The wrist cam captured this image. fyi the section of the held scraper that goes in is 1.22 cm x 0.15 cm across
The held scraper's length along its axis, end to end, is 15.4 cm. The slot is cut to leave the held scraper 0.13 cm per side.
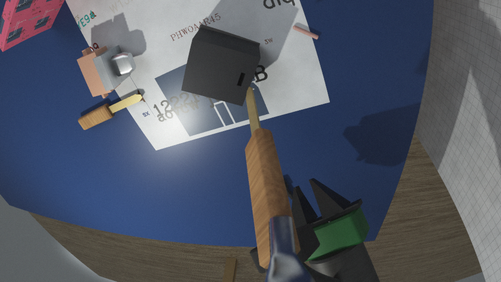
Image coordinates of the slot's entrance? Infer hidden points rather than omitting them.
(241, 79)
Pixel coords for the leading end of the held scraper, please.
(248, 88)
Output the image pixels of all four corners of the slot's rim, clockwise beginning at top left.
(241, 72), (245, 73), (241, 86), (237, 85)
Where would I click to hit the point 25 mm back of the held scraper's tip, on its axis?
(251, 103)
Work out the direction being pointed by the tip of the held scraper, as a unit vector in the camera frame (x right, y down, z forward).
[-0.11, -0.65, 0.75]
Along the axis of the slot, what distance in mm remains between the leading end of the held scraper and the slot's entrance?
29.0 mm
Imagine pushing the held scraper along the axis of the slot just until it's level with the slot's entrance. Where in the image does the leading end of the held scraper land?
(248, 75)
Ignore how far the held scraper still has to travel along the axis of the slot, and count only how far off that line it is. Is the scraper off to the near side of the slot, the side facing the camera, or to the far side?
near
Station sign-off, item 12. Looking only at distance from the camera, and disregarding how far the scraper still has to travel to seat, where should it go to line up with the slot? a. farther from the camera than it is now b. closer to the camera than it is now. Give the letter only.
a
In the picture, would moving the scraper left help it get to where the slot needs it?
Yes
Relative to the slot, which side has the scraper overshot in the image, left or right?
Right
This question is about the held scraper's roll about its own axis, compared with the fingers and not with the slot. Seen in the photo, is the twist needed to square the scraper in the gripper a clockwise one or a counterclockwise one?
It's a counterclockwise twist.
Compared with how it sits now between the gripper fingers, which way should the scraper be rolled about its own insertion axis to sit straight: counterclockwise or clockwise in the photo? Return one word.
counterclockwise
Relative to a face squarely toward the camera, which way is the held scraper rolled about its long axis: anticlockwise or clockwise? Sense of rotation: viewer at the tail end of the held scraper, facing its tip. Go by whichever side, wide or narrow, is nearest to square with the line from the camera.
clockwise
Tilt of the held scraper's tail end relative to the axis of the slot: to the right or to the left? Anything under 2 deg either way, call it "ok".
right
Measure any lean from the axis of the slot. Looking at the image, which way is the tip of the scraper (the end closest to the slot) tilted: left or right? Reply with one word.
left
